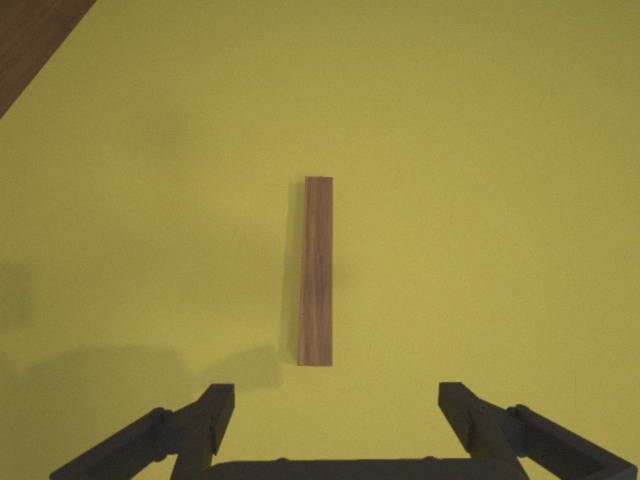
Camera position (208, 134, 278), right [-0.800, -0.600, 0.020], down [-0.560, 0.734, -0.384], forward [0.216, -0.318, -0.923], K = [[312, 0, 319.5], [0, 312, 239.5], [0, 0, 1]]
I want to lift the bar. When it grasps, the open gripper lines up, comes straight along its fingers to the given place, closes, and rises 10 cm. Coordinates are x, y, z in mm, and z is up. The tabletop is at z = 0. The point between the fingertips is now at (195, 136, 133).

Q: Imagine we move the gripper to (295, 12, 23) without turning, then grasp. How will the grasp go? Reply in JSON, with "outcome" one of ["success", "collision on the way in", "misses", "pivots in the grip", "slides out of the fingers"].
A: {"outcome": "success"}
